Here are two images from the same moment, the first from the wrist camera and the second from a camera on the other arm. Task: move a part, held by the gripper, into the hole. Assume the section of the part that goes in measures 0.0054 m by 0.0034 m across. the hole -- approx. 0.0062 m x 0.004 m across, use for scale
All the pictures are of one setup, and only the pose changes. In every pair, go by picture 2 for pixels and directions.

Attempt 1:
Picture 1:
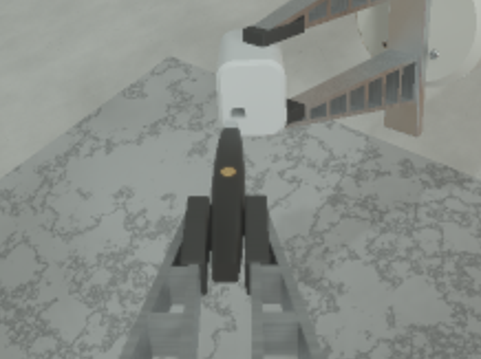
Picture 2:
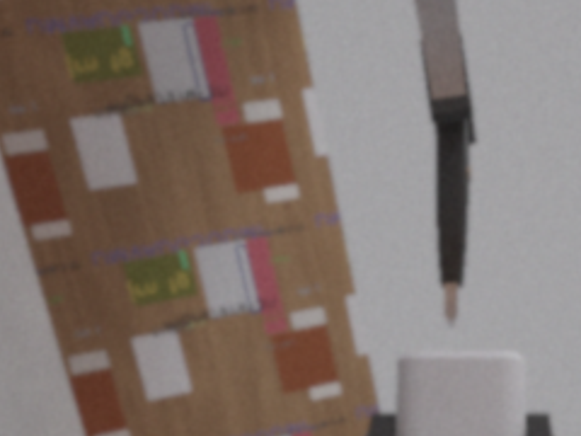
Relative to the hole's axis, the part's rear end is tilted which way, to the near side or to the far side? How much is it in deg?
0 degrees
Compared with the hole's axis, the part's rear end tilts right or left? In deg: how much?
0 degrees
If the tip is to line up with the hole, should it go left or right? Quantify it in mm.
1.3 mm left
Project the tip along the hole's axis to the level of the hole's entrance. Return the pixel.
[451, 361]

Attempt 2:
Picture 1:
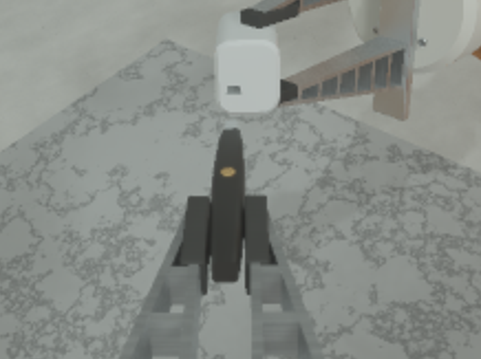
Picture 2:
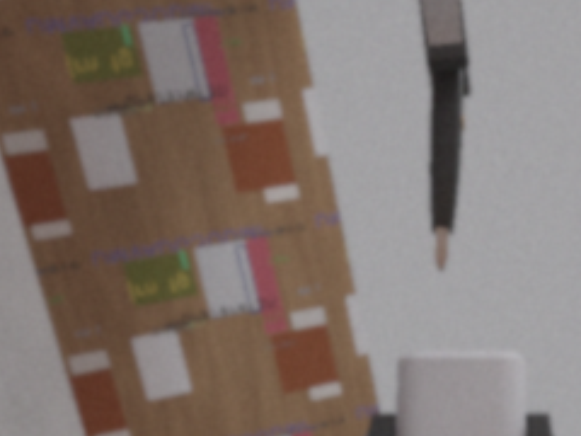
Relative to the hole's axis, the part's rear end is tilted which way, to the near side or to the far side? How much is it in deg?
0 degrees
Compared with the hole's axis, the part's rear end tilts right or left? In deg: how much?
1 degree right
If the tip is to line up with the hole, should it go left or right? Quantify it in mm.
1.7 mm right
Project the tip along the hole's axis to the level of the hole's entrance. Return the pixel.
[439, 360]

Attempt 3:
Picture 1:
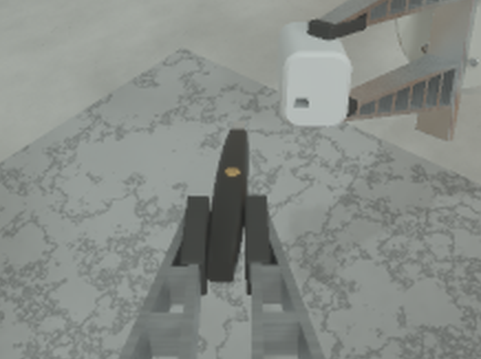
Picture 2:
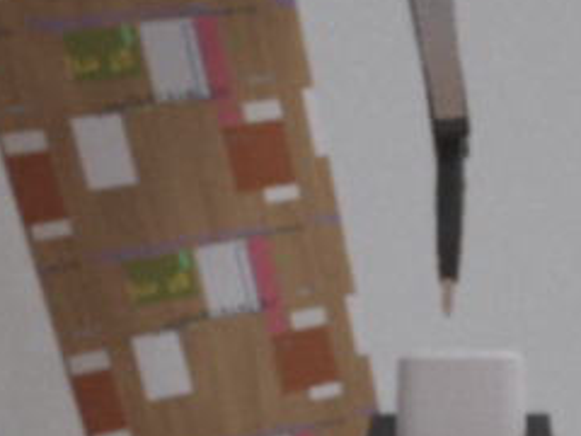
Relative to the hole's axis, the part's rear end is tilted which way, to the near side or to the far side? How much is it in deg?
3 degrees to the far side
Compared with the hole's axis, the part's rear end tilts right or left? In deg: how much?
0 degrees
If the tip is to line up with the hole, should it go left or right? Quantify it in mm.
0.3 mm left
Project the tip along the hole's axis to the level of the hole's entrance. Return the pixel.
[447, 371]
